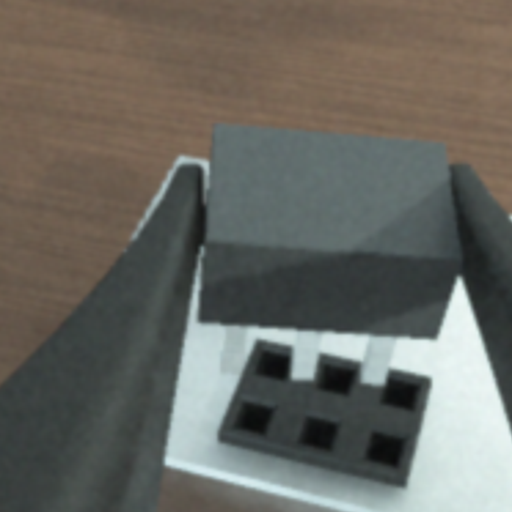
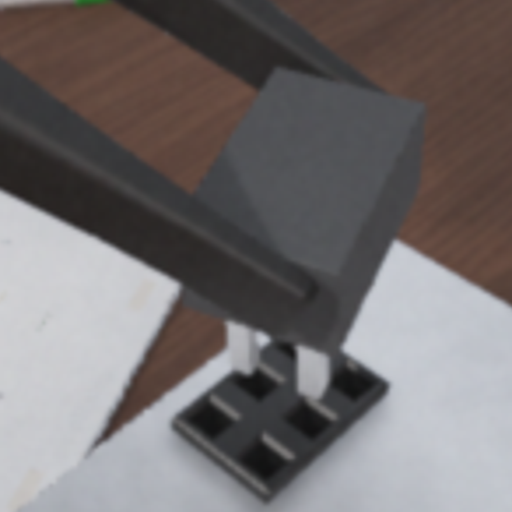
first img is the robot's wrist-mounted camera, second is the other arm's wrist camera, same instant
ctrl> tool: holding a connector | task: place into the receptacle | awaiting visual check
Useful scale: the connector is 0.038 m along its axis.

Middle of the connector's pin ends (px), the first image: [301, 341]
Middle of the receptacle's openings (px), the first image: [326, 402]
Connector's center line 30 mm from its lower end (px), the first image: [325, 223]
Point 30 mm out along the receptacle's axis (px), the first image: [324, 290]
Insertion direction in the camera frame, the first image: [0.03, 0.79, 0.62]
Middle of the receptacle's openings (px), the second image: [283, 398]
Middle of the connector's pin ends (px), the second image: [306, 321]
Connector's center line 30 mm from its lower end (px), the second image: [305, 197]
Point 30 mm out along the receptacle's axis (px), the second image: [298, 273]
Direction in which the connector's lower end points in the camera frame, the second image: [0.09, 0.71, 0.70]
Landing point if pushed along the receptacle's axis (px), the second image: [298, 385]
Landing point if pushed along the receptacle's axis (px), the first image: [303, 398]
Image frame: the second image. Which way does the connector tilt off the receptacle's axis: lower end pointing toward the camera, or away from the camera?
Away
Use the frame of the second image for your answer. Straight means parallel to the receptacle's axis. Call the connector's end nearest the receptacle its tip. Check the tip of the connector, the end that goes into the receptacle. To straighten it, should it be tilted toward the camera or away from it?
Toward the camera
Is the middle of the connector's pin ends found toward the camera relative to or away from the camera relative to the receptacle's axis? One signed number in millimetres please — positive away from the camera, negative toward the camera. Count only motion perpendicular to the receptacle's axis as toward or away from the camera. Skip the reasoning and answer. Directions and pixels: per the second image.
+3.6
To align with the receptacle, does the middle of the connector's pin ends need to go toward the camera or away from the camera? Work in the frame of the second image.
Toward
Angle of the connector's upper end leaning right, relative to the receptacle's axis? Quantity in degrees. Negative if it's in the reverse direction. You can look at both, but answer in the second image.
-5
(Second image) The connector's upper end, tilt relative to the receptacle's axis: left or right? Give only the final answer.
Left
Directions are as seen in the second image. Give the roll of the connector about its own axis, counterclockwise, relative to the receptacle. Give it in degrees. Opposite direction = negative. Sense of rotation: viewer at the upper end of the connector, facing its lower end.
+17
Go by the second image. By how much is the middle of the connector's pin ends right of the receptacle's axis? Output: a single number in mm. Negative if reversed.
+2.3
